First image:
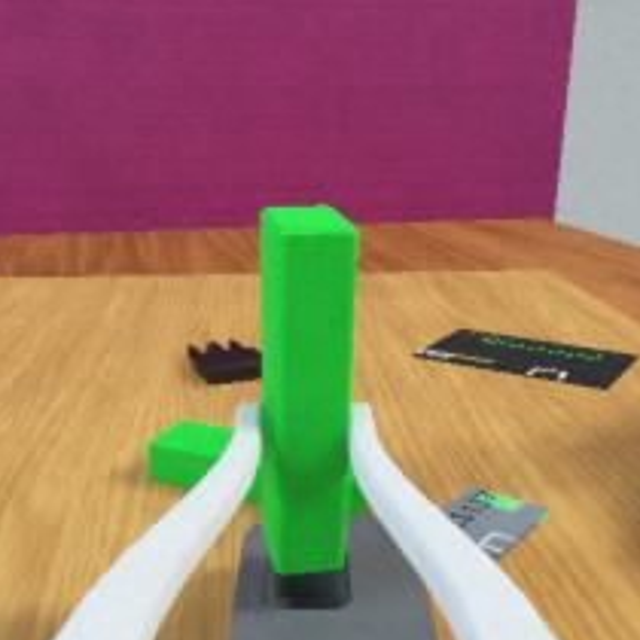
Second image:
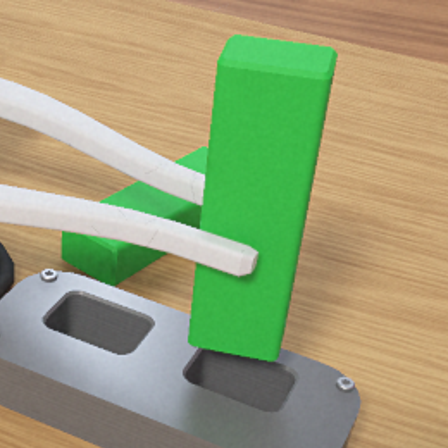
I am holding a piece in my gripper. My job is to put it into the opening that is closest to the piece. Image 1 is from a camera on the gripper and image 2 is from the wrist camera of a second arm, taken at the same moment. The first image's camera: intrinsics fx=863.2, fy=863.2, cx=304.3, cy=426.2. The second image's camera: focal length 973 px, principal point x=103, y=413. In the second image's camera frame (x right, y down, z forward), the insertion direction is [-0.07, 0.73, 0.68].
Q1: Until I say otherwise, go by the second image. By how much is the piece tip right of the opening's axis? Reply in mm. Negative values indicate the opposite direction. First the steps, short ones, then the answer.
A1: Tip at x=236, y=338, opening at x=241, y=374
Gap along the axis ≈ 8.8 mm
Pushed straight in, it lands at x=230, y=367
Its miss has a component of 12.4 px left
Scale that way ≈ 4.26 px/mm
Offset = 12.4 / 4.26 = 2.9 mm
So: -2.9
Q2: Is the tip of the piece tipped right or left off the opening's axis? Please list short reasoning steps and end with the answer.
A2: Tip at x=236, y=338
50 mm back along its center line: x=265, y=138
If it were straight, that would be at x=278, y=140
The difference has a component of 12.4 px left
At about 5.13 px/mm, that's 12.4 / 5.13 = 2.4 mm
Its top leans asin(2.4 / 50) = 3° that way, so its tip points right
So: Right
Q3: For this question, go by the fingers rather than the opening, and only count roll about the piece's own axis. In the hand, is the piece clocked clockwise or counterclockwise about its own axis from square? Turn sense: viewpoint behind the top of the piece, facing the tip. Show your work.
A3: Across its tip, its midline runs from x=195, y=330 to x=277, y=346
Square in the fingers, that would run from x=198, y=326 to x=275, y=351
So it's rolled about 11° counterclockwise
So: Counterclockwise
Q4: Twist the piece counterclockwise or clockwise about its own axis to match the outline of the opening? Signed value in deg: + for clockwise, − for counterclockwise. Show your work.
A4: Across its tip, its midline runs from x=195, y=330 to x=277, y=346
Matched to the opening, that would run from x=198, y=326 to x=275, y=351
So it's rolled about 11° counterclockwise
So: 11
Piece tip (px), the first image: x=301, y=547
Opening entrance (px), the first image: x=307, y=576
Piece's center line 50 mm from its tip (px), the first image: x=305, y=311
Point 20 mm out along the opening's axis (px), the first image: x=307, y=491
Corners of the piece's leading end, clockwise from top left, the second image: x=201, y=315, x=280, y=330, x=273, y=362, x=190, y=346
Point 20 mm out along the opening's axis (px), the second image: x=256, y=307
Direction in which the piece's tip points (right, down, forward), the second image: [-0.02, 0.73, 0.68]
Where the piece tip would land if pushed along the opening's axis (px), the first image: x=301, y=584
